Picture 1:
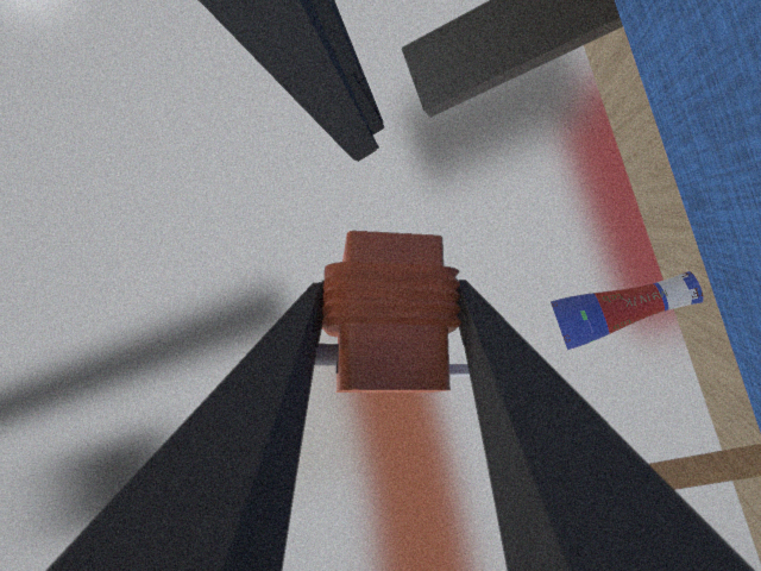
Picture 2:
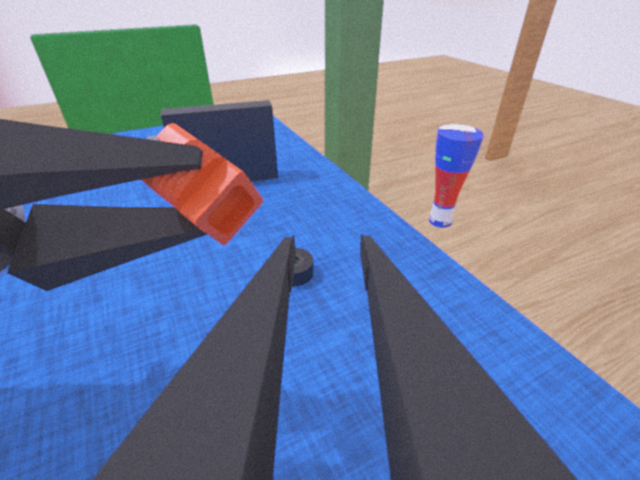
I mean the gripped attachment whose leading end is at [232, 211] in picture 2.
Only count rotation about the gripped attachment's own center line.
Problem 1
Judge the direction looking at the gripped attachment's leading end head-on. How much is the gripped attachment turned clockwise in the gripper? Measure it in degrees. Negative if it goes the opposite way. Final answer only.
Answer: -9
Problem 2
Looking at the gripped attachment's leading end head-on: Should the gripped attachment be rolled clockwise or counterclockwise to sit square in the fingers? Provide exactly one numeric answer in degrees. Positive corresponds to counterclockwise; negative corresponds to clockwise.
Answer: -9
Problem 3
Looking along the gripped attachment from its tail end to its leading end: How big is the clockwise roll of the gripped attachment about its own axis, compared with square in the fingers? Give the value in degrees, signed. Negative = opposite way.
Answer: 9
